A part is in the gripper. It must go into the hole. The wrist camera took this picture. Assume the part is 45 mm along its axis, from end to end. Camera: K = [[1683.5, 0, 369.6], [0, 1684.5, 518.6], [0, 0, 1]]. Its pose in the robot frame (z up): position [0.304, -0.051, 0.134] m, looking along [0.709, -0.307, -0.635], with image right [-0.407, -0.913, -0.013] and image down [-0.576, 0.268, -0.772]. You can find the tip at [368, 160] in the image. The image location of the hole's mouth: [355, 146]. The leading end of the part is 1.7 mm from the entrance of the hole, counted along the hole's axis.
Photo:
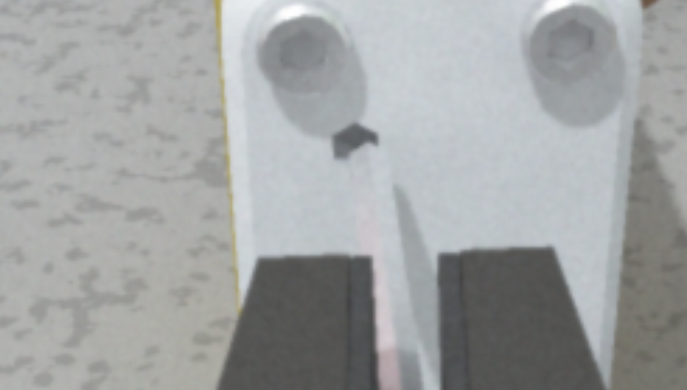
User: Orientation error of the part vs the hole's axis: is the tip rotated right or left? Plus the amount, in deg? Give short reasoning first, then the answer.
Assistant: Tip at [368, 160]
20 mm back along its center line: [389, 316]
If it were straight, that would be at [389, 317]
The difference has a component of 0.3 px left
At about 16.68 px/mm, that's 0.3 / 16.68 = 0.0 mm
Its back end leans asin(0.0 / 20) = 0° that way
So: 0°
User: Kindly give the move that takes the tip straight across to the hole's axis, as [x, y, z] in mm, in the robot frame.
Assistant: [0.3, 0.7, 0.3]
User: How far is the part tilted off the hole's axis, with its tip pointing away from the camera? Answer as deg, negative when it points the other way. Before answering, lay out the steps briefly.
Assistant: If it were straight, the part would be seen about 28° from end-on
It's seen about 28° from end-on
Its back end leans 28 - 28 = 0°
So: 0
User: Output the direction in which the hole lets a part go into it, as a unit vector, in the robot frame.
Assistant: [0.94, -0.35, 0.00]
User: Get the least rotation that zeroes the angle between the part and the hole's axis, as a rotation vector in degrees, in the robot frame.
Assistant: [0, 0, 0]
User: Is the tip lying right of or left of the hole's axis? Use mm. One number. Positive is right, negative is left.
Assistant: 0.7
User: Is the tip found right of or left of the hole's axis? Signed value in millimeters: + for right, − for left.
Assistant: 0.7
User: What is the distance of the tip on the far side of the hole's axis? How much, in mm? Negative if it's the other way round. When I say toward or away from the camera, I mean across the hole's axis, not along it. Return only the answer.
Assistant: 0.3
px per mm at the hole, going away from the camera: 13.1
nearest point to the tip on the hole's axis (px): [357, 158]
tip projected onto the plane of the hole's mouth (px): [366, 149]
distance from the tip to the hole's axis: 0.8 mm
